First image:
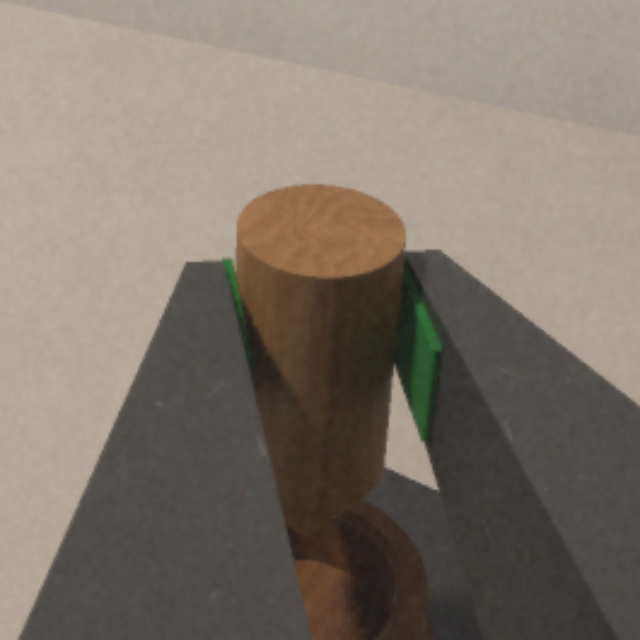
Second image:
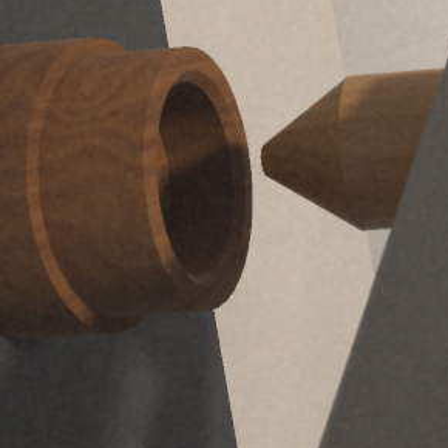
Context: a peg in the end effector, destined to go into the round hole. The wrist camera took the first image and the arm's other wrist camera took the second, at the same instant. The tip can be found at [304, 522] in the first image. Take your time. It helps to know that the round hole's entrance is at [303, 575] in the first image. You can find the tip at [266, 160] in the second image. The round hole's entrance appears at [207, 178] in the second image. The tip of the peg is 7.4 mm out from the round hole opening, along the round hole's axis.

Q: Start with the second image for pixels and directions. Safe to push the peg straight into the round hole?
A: Yes. It's lined up and straight, so push it straight in.
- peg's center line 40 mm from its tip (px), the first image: [318, 277]
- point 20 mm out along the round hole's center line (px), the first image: [310, 463]
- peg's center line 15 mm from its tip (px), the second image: [379, 151]
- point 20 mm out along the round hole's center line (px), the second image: [359, 166]
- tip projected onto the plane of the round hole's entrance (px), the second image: [210, 164]
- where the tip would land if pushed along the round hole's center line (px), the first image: [301, 562]
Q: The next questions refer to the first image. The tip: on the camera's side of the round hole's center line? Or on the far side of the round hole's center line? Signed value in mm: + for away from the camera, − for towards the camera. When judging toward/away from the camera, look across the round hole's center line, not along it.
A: +2.3
